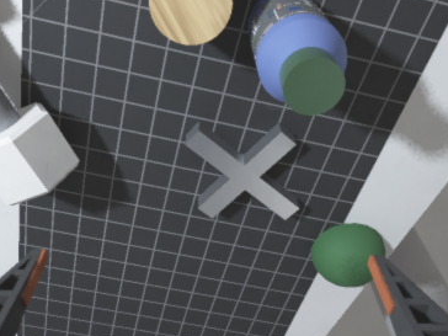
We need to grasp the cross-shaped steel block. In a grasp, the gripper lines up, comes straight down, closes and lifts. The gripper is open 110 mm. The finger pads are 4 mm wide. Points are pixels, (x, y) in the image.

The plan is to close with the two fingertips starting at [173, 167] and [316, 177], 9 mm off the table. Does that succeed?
Yes.
